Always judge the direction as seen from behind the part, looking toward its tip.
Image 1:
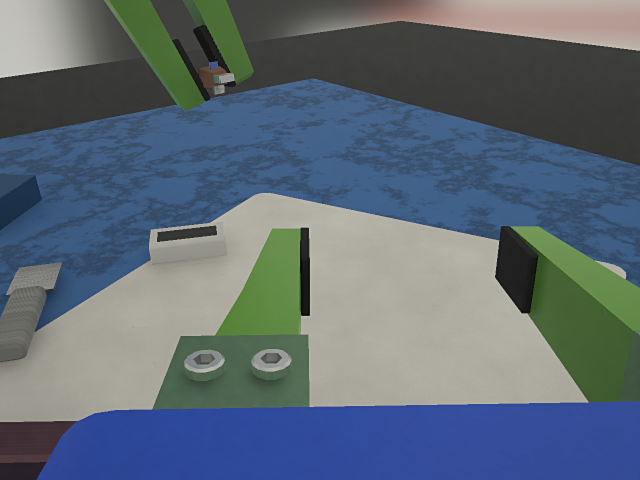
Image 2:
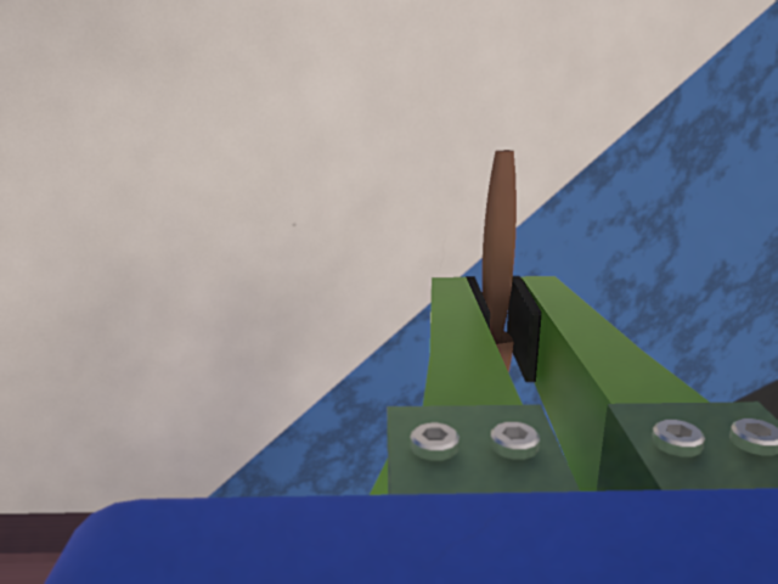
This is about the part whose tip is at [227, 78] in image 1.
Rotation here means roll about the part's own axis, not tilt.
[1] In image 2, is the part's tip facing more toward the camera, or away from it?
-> Away

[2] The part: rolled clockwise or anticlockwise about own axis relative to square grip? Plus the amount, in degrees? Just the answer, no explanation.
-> Anticlockwise, 17°

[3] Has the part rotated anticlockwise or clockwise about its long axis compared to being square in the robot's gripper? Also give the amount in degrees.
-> Anticlockwise, 17°
